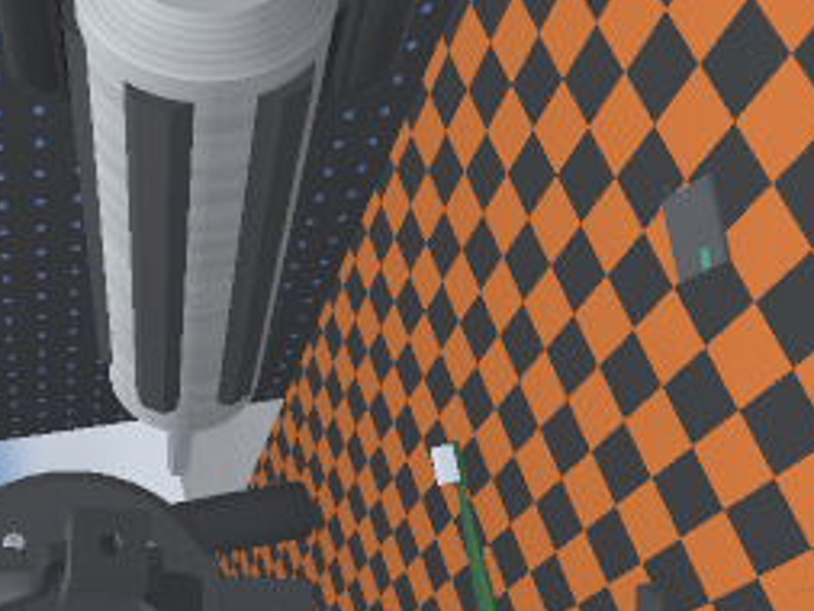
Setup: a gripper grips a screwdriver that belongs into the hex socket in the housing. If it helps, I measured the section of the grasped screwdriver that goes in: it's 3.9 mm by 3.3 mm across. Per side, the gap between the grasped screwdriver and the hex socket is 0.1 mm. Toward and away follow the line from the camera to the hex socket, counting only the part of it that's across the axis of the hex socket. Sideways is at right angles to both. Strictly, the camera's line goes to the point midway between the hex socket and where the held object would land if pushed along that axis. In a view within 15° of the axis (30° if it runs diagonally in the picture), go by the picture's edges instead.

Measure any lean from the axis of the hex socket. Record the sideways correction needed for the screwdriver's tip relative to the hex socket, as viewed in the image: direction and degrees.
Left, 9°

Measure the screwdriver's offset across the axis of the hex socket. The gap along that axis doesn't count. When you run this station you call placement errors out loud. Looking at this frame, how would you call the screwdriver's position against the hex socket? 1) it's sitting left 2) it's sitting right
2

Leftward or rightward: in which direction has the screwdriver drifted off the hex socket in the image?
Rightward

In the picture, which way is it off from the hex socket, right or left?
right

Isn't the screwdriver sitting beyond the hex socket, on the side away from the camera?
Yes

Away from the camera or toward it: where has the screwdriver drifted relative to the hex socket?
Away from it

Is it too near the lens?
No
